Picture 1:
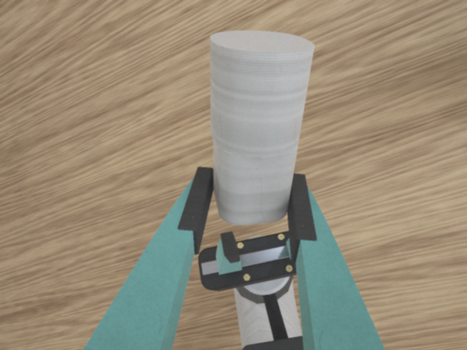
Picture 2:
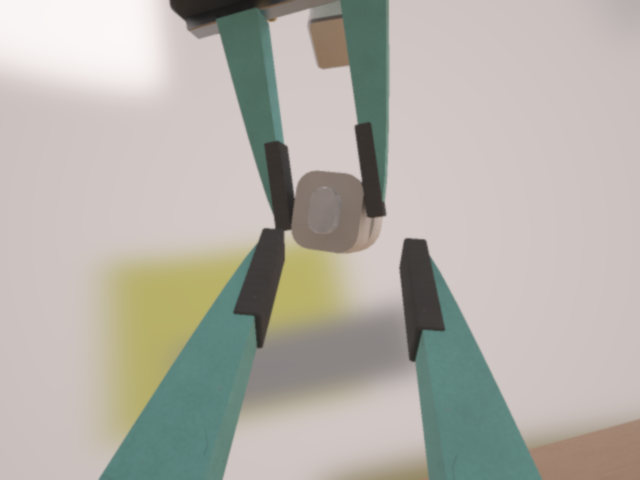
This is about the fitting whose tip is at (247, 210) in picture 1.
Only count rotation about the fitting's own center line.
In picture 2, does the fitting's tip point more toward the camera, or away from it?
toward
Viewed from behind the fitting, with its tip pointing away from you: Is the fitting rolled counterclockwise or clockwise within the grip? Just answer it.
counterclockwise
